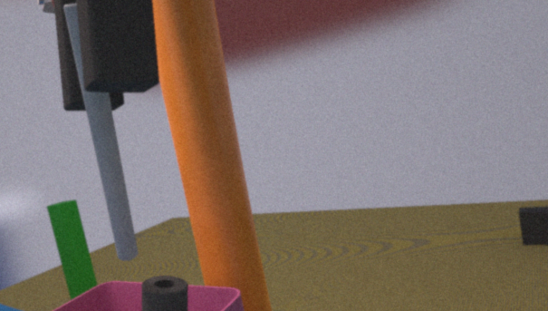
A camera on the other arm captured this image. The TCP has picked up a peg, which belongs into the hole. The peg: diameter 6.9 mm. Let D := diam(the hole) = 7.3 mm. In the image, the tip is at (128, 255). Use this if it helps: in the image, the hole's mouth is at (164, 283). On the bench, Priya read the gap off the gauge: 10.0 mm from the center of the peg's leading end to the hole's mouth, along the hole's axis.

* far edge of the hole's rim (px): (164, 279)
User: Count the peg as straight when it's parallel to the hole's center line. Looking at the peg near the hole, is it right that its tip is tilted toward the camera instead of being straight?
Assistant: No
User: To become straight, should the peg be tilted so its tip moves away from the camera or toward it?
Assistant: It should be tilted so its tip moves toward the camera.
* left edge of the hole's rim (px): (154, 283)
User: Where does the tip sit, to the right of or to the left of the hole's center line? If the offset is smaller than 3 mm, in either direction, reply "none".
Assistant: left
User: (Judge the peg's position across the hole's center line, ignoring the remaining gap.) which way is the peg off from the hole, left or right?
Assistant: left
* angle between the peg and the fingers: 26°
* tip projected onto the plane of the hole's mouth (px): (128, 283)
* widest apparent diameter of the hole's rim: 21 px
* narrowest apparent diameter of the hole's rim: 8 px
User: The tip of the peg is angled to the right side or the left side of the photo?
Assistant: It is angled to the right side.
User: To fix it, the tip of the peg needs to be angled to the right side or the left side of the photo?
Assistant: It needs to be angled to the left side.
